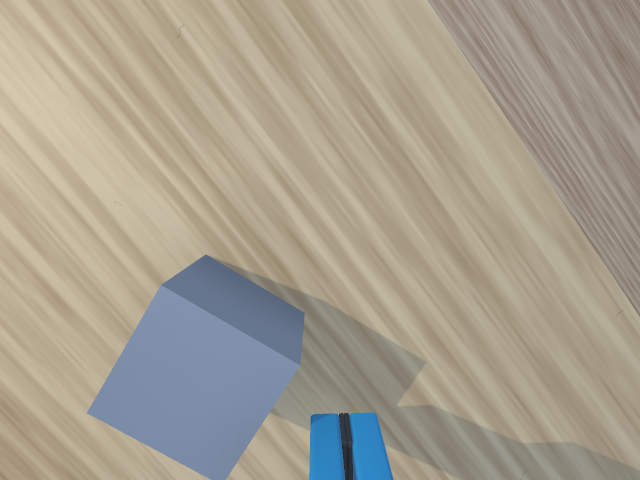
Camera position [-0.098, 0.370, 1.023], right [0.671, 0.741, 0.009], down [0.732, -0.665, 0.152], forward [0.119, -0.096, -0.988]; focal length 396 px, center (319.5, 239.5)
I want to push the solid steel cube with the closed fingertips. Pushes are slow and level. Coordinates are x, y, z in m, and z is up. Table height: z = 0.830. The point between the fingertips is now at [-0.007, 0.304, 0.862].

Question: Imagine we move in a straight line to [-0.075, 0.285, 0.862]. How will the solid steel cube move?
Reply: It slides along with almost no turn.

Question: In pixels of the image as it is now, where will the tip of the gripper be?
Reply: [206, 354]

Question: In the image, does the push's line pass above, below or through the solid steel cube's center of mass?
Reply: Through it
